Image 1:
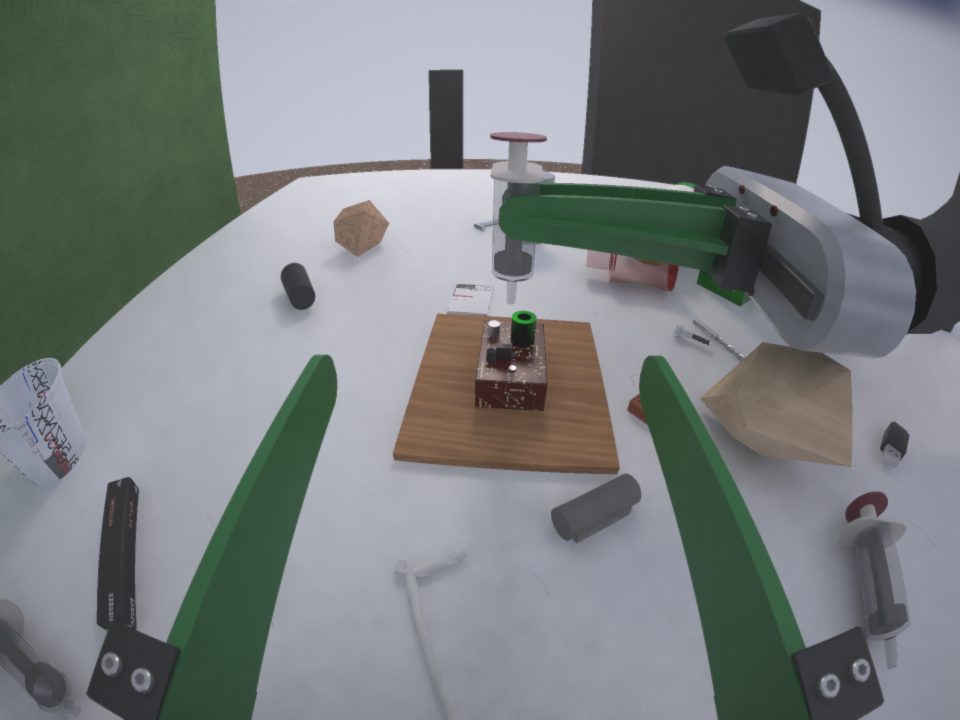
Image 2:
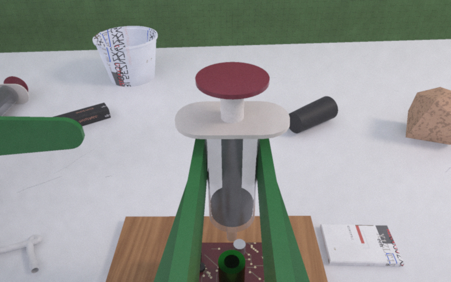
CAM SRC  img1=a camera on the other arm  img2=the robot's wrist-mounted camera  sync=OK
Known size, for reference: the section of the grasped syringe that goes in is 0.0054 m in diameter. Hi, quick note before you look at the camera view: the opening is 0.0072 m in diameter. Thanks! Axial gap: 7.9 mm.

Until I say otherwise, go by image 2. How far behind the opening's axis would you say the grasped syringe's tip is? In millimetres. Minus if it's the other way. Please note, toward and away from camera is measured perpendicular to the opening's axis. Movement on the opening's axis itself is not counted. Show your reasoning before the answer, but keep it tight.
Image 2: tip at (231, 237), opening at (231, 261)
Image 1: tip at (510, 302), opening at (524, 316)
Let g be the gap along the axis, d the offset away from image 2's camera, and s the offset to the right in image 2
s ≈ 0.0 mm
In image 2 it looks 10.3 mm out along the axis: 0.56 g + 0.83 d = 10.3
In image 1 it looks 6.7 mm out along the axis: 0.86 g - 0.01 d + 0.51 s = 6.7
Solving: g = 7.9 mm, d = 7.1 mm
Answer: 7.1
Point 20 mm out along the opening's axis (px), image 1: (526, 280)
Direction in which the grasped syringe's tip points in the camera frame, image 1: [-0.01, 0.80, 0.60]
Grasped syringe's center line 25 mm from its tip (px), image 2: (231, 199)
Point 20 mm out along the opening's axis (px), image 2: (231, 233)
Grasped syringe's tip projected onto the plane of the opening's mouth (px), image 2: (231, 248)
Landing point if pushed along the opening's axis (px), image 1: (510, 315)
